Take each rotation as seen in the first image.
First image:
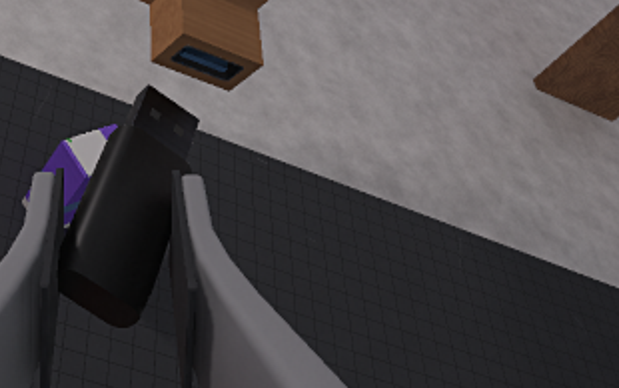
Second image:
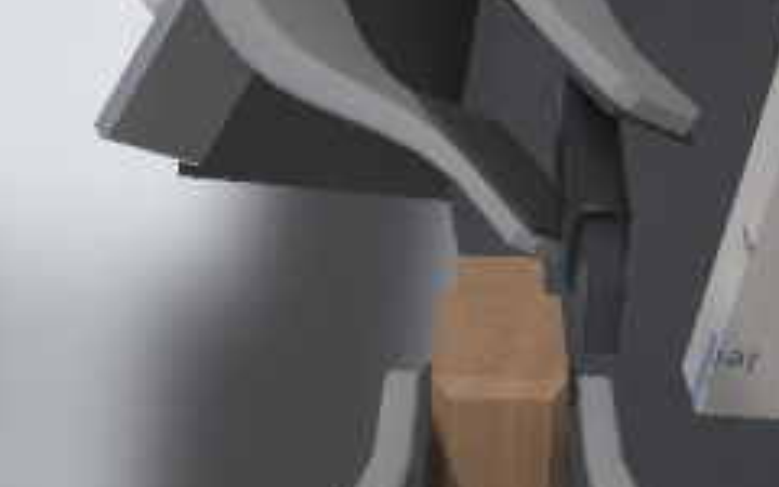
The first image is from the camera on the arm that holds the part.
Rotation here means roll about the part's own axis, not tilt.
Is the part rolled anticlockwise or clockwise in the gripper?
clockwise
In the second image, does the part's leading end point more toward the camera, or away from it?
toward
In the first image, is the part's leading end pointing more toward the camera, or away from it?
away
